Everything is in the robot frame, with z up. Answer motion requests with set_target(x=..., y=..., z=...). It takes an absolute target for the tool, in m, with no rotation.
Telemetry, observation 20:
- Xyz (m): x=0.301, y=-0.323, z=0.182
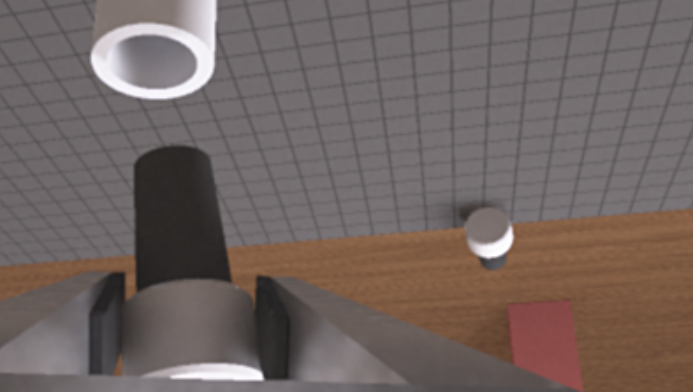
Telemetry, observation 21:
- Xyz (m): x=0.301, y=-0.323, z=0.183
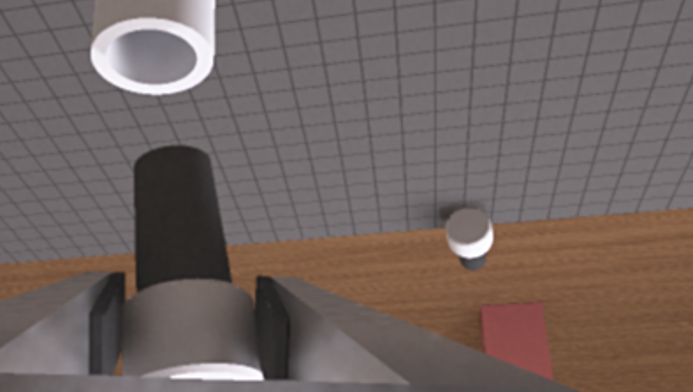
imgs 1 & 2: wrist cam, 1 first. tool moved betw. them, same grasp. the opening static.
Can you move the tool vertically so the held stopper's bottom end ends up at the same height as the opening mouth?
set_target(x=0.301, y=-0.323, z=0.162)

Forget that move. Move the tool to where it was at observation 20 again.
set_target(x=0.301, y=-0.323, z=0.182)
